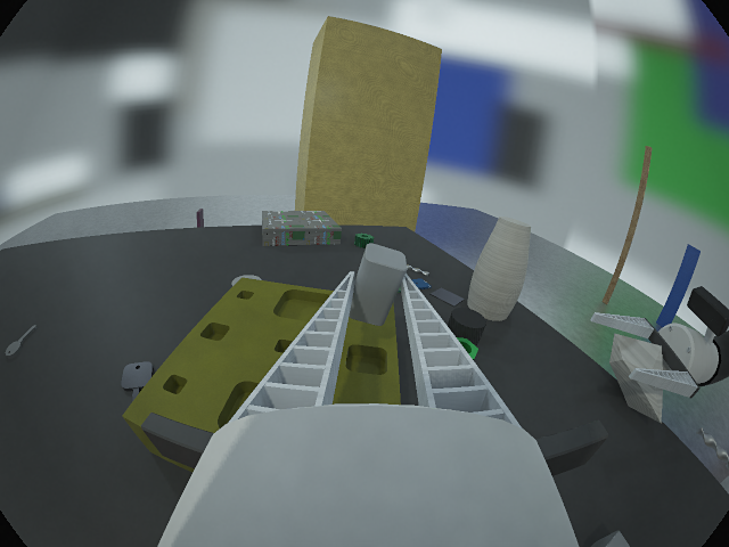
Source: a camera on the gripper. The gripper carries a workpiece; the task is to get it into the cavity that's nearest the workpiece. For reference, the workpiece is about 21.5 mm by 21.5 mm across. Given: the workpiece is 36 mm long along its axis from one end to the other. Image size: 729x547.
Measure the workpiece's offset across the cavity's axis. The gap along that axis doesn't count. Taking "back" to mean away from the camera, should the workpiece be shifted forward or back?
forward
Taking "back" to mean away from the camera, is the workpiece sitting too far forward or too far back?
too far back
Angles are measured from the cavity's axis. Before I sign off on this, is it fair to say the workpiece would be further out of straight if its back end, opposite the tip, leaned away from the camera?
No
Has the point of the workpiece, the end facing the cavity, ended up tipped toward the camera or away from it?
Away from it
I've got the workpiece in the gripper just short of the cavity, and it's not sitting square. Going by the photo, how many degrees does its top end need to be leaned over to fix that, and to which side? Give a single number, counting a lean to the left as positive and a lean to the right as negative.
10°
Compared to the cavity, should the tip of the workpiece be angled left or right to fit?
Right.
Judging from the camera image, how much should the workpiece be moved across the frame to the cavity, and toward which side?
4.9 mm toward the right
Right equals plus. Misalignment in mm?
-4.9 mm
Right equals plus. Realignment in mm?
4.9 mm
